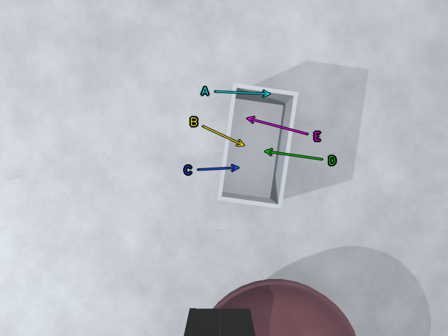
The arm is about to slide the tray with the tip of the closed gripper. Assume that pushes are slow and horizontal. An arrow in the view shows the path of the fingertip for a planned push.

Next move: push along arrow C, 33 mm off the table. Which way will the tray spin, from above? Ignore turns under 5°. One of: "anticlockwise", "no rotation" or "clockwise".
anticlockwise
